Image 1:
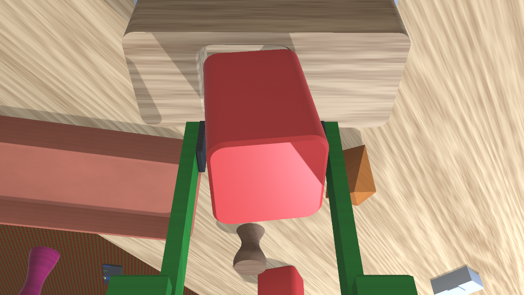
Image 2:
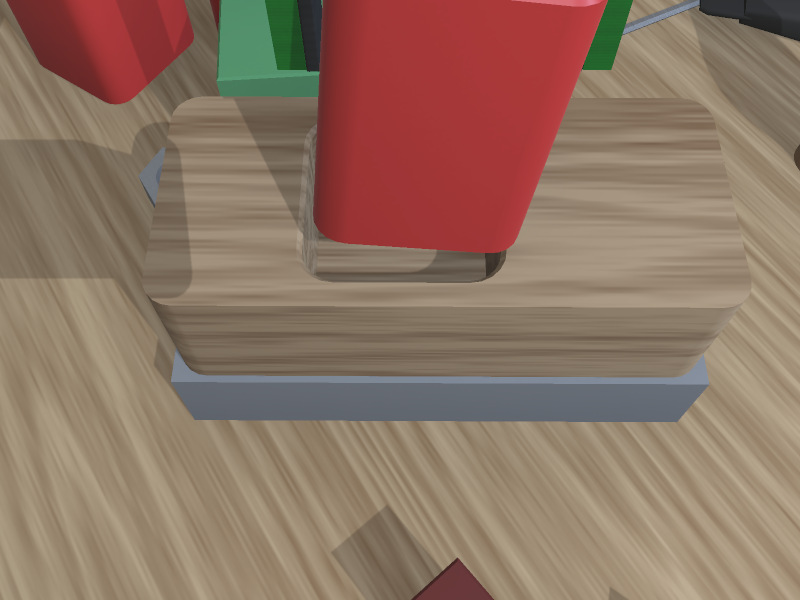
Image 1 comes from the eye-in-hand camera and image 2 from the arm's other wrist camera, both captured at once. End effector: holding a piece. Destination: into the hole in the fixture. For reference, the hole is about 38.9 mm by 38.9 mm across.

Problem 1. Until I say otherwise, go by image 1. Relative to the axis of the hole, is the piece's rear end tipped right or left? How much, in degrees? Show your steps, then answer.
Leading end at (251, 90)
50 mm back along its center line: (266, 173)
If it were straight, that would be at (249, 182)
The difference has a component of 16.4 px right
At about 2.92 px/mm, that's 16.4 / 2.92 = 5.6 mm
Its rear end leans asin(5.6 / 50) = 6° that way, so its leading end points left
So: right, 6 degrees

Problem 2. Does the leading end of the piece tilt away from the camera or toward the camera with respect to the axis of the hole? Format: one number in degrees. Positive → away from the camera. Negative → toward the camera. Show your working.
If it were straight, the piece would be seen about 39° from end-on
It's seen about 34° from end-on
Its rear end leans 39 - 34 = 5° toward the camera, so its leading end points away from the camera
So: 5

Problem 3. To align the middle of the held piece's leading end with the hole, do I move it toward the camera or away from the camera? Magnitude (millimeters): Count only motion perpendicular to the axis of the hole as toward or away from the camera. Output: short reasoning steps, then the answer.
Image 1: leading end at (251, 90), hole at (245, 84)
Image 2: leading end at (415, 173), hole at (401, 194)
Let g be the gap along the axis, d the offset away from image 1's camera, and s the offset to the right in image 1
s ≈ 2.6 mm
In image 1 it looks 2.3 mm out along the axis: 0.62 g + 0.78 d - 0.01 s = 2.3
In image 2 it looks 4.1 mm out along the axis: 0.59 g - 0.81 d - 0.04 s = 4.1
Solving: g = 5.4 mm, d = -1.3 mm
So: away, 1.3 mm
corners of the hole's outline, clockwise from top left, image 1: (196, 46), (293, 46), (288, 117), (205, 117)
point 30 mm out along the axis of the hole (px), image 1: (244, 133)
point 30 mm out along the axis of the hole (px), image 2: (401, 89)
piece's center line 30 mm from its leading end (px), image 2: (438, 51)
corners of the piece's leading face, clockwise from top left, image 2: (326, 101), (498, 116), (512, 253), (317, 240)
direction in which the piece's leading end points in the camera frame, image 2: [-0.12, 0.55, 0.82]
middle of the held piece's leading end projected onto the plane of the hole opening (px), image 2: (414, 190)
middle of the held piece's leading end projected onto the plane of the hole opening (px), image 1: (251, 82)
